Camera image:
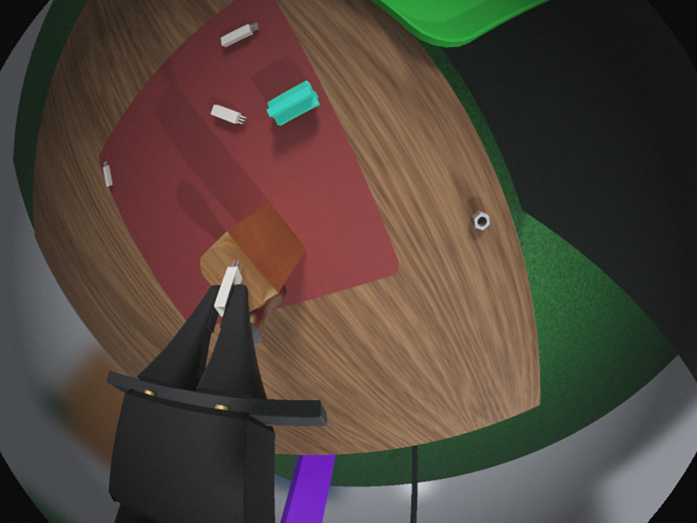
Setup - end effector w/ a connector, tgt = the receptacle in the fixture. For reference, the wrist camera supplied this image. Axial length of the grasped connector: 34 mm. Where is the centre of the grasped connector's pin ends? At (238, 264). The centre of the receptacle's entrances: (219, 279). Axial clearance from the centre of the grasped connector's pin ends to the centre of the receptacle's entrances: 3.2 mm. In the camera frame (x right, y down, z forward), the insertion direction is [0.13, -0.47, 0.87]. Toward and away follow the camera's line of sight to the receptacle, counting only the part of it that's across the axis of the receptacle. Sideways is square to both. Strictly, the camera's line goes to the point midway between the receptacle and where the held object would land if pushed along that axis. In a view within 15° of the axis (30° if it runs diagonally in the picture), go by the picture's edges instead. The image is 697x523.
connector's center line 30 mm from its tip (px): (224, 305)
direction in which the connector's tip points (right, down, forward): [-0.06, -0.69, 0.72]
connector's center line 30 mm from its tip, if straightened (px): (209, 293)
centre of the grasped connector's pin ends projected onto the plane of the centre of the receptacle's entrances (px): (240, 261)
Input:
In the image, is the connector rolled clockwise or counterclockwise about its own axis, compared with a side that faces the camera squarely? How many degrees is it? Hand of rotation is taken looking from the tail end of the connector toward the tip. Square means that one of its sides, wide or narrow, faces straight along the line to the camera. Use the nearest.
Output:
Can't tell exactly from this view: somewhere between 20° counterclockwise and 59° counterclockwise. A closer look or another angle would help.
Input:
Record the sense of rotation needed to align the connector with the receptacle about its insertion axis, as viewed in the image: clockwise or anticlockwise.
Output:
anticlockwise
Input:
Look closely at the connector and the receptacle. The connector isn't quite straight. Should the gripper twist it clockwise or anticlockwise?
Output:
anticlockwise
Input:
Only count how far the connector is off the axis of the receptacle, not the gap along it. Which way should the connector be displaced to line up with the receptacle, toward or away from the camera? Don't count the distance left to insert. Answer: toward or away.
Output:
away
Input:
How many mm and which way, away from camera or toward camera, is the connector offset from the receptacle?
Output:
25.3 mm toward the camera.
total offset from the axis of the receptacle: 25.3 mm
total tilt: 19°
